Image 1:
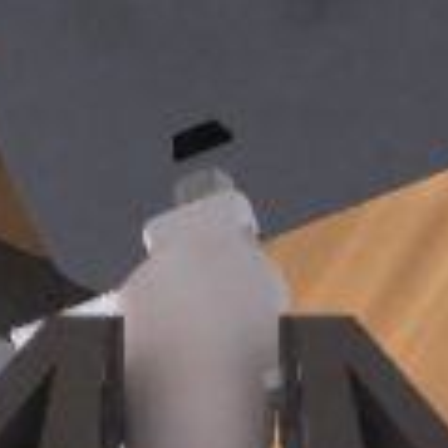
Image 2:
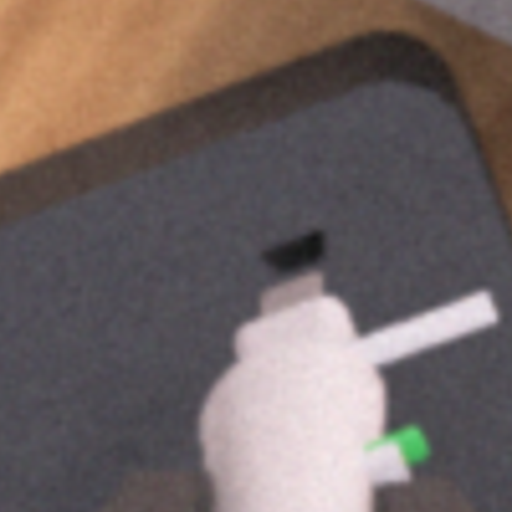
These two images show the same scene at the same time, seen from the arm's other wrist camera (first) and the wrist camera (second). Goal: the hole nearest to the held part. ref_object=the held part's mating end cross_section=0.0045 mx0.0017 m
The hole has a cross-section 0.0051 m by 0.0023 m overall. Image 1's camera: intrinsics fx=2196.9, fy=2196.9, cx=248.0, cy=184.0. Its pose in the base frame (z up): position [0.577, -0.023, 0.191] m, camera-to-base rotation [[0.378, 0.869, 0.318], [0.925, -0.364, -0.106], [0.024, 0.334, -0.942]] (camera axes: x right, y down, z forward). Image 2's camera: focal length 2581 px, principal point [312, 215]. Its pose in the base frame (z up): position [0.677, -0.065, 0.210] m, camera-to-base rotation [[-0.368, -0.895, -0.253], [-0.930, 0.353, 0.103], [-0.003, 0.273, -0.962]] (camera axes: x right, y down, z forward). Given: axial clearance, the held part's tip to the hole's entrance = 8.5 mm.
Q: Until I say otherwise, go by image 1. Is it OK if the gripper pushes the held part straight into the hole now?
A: Yes. It's lined up and straight, so push it straight in.
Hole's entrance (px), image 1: [199, 139]
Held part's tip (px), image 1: [200, 176]
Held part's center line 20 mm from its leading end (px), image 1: [200, 276]
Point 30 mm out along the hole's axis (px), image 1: [201, 285]
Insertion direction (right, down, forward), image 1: [-0.02, -0.33, 0.94]
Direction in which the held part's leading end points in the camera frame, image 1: [-0.02, -0.33, 0.94]
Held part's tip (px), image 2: [295, 287]
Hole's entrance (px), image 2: [297, 253]
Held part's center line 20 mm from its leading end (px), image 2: [293, 384]
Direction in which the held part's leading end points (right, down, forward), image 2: [0.00, -0.28, 0.96]
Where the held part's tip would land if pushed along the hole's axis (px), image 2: [296, 252]
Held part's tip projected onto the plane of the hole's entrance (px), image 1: [200, 140]
